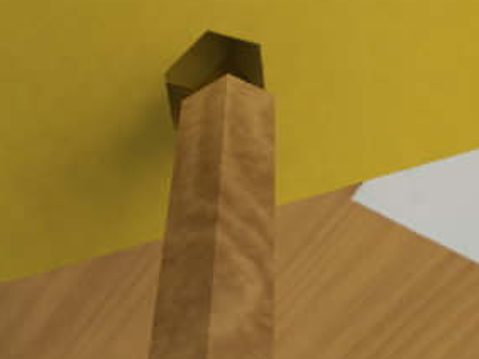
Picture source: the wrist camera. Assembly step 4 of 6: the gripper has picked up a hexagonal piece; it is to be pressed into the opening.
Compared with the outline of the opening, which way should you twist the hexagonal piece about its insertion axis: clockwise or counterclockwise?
Twist it counterclockwise.
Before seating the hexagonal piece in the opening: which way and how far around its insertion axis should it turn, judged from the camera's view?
counterclockwise 6°
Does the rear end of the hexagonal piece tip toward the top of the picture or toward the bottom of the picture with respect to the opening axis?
Down
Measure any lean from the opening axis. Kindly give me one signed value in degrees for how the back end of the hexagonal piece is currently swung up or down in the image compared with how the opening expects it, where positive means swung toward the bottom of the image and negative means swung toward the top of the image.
+13°
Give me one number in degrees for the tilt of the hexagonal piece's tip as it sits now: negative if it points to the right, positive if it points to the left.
-14°
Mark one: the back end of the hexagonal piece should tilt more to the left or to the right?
right
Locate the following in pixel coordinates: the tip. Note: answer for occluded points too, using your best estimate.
(228, 118)
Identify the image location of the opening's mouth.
(216, 87)
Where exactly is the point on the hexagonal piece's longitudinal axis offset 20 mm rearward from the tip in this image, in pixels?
(219, 244)
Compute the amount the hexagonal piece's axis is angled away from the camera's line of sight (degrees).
33
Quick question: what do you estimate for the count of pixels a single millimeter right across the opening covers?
8.5
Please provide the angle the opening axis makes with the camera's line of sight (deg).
23
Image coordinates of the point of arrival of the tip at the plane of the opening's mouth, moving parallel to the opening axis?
(210, 89)
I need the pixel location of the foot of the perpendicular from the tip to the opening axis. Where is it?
(234, 115)
